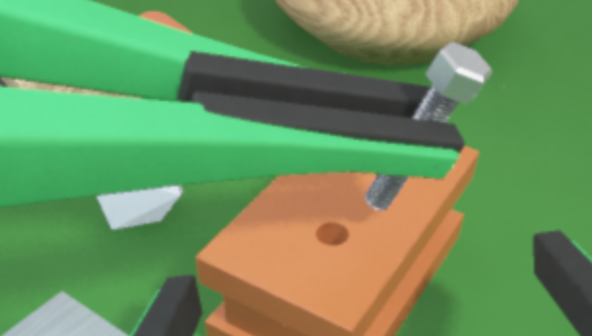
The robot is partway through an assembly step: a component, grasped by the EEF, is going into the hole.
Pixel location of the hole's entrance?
(332, 233)
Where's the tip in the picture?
(376, 201)
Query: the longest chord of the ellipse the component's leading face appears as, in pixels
27 px
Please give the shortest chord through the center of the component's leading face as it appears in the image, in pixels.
16 px
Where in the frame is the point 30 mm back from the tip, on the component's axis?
(464, 64)
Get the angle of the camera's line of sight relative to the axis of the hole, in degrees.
46 degrees
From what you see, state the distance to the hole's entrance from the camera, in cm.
12.4 cm
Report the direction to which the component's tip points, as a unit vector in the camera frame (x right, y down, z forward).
[-0.40, 0.62, 0.67]
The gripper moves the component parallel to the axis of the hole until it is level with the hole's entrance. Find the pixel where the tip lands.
(373, 229)
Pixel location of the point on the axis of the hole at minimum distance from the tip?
(334, 205)
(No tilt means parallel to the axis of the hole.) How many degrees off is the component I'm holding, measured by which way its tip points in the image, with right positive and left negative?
-21°
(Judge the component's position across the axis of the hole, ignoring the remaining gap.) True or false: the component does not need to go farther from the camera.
True
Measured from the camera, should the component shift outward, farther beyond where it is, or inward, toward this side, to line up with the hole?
Inward
